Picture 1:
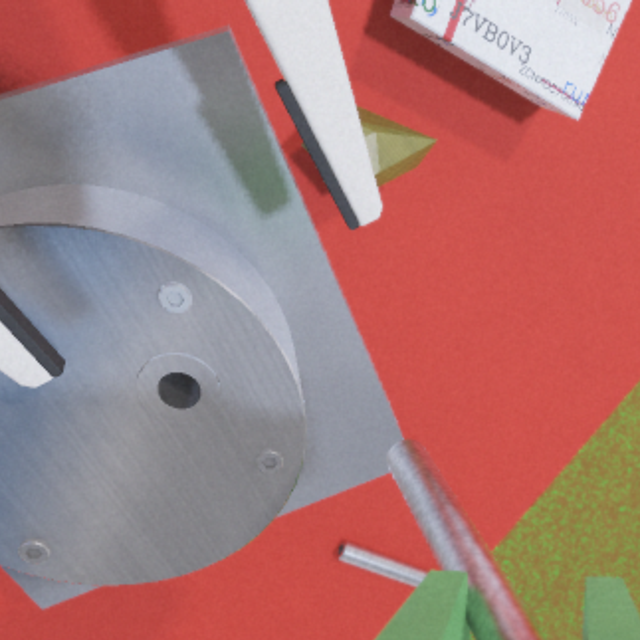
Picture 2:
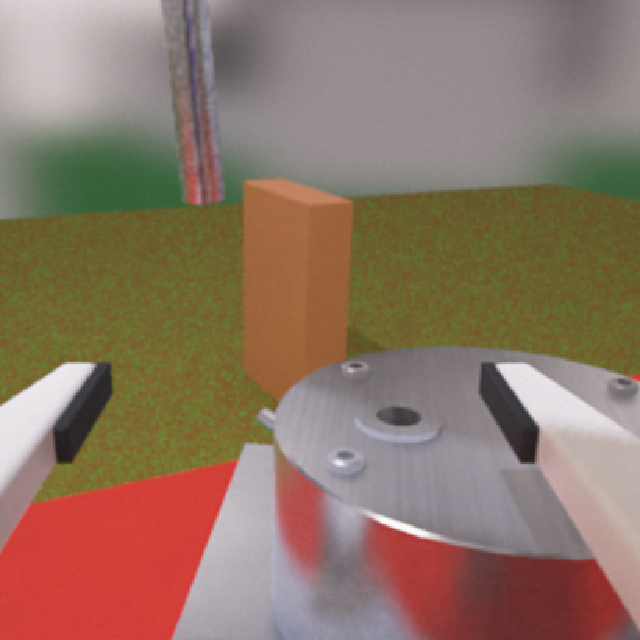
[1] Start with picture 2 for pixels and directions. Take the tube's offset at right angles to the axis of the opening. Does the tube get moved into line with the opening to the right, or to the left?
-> right

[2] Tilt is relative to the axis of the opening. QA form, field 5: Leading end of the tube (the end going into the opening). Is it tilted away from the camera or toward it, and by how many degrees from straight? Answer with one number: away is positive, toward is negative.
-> 3°

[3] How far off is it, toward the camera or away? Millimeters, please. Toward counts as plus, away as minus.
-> -19.1 mm

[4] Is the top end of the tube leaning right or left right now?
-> Left
